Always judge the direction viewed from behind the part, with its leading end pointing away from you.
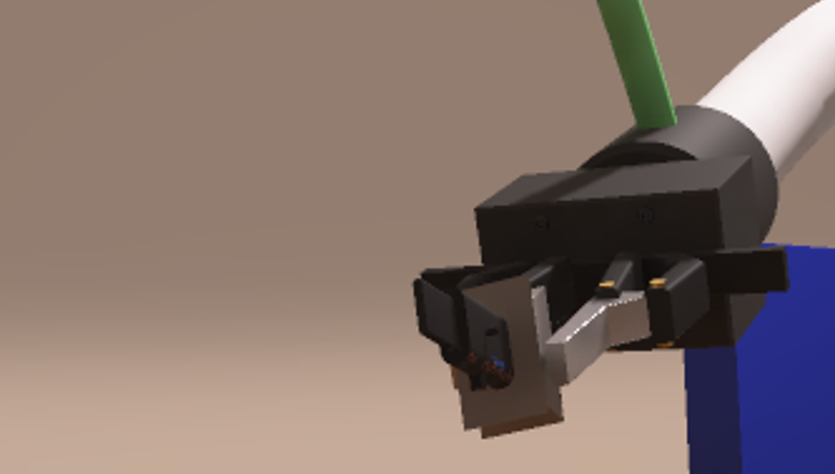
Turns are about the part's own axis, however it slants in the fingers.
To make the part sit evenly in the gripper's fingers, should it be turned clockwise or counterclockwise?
Counterclockwise
